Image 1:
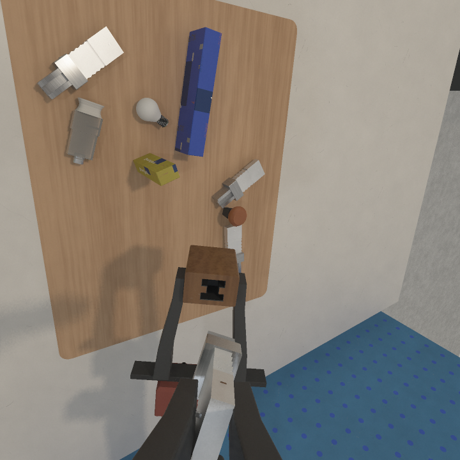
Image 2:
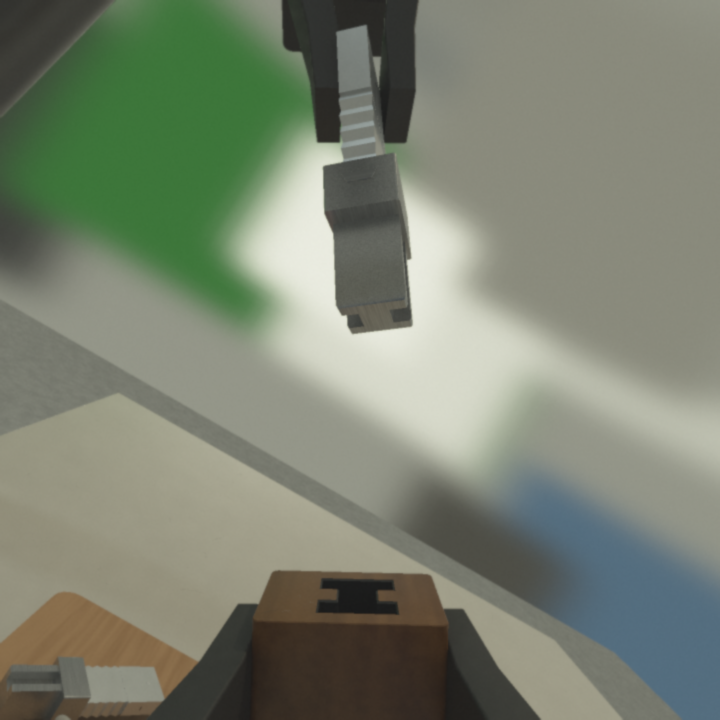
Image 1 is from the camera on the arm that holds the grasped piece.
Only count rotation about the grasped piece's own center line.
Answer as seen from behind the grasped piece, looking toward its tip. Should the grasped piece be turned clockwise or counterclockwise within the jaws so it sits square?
Counterclockwise
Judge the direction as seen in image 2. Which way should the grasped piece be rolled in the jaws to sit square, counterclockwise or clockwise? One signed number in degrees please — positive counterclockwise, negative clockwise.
-14
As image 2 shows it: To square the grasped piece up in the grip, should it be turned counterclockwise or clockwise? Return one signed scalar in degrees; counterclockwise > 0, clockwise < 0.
-14
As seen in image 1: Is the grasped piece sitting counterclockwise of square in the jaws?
No
